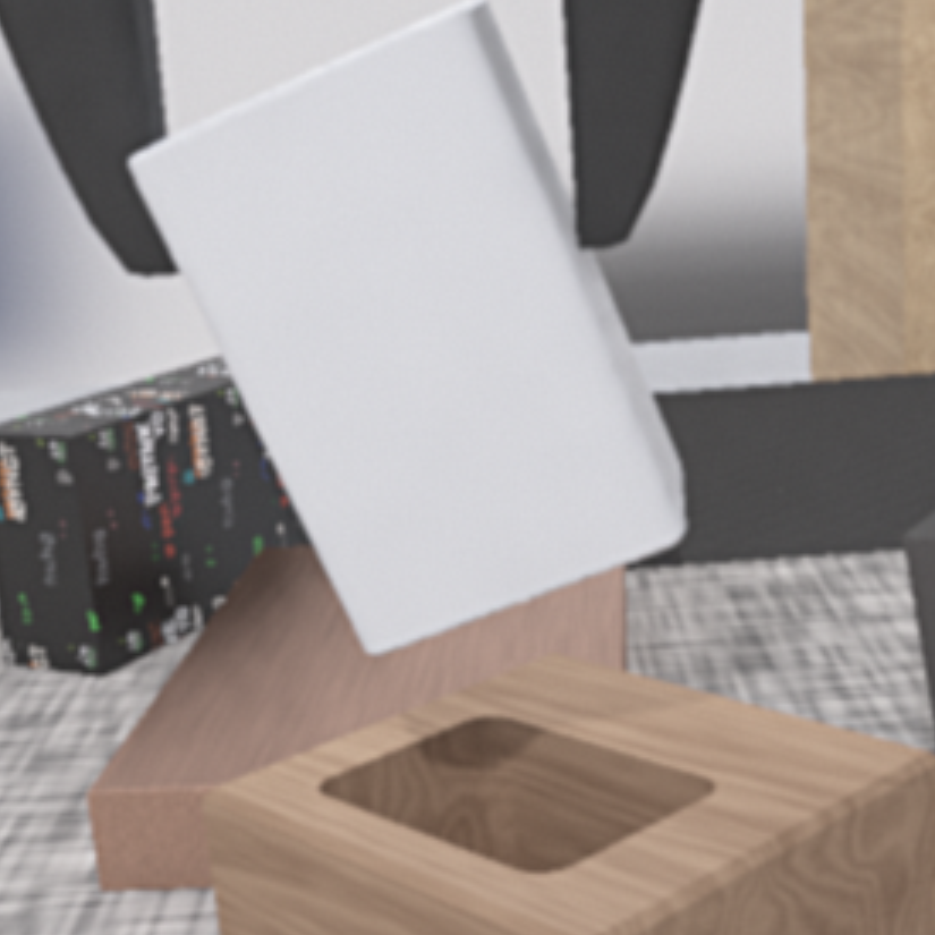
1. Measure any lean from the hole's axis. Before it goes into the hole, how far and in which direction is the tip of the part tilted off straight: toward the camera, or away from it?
2° away from the camera
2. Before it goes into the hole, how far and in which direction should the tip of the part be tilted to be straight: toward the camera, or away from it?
2° toward the camera
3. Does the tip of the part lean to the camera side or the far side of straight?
It leans to the far side, by 2°.
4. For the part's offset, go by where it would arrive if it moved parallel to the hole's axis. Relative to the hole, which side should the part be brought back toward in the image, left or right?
Left
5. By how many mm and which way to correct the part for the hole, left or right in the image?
5.4 mm left
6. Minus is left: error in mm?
5.4 mm
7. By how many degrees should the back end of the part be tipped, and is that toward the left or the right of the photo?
19°, toward the right.
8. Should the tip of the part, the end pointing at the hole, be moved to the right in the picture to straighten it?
No
